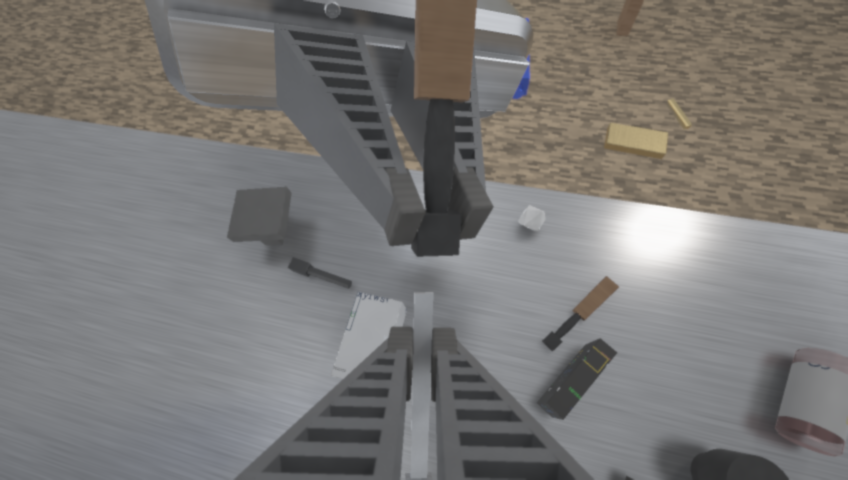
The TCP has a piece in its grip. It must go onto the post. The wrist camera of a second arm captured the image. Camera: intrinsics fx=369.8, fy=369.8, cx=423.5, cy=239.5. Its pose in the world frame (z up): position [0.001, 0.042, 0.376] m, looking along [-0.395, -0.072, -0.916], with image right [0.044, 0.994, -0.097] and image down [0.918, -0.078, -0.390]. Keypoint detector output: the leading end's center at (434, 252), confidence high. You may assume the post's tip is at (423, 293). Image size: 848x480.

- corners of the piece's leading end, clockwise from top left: (410, 249), (451, 247), (459, 255), (416, 257)
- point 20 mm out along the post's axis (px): (425, 222)
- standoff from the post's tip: 11 mm
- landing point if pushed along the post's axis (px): (433, 289)
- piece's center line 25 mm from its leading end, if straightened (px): (437, 160)
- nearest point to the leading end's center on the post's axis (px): (424, 254)

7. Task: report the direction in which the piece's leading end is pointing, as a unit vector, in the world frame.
[0.79, -0.13, -0.61]

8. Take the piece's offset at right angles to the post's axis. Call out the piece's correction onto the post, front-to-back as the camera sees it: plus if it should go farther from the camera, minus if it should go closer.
-3 mm

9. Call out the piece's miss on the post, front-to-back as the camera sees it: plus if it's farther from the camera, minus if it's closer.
+3 mm

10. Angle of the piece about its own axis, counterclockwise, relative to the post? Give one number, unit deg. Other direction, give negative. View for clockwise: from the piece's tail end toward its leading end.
8.4

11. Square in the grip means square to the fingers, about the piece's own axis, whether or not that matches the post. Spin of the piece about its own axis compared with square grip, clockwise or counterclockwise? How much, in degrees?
clockwise, 10.8°

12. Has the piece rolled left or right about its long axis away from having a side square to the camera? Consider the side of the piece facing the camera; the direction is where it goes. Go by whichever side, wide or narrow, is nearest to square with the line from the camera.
right

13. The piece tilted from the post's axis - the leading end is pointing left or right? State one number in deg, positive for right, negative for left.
-0.6

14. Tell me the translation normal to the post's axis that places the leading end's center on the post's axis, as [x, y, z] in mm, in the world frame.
[1.4, -2.6, 2.2]

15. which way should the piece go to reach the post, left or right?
left

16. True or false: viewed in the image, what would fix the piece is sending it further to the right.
False
